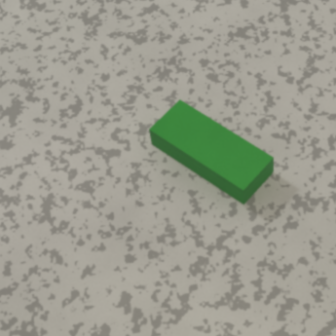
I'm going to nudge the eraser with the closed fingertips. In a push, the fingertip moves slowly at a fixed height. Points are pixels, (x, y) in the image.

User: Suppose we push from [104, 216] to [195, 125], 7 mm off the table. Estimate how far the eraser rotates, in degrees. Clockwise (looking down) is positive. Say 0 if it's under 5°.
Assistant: 42
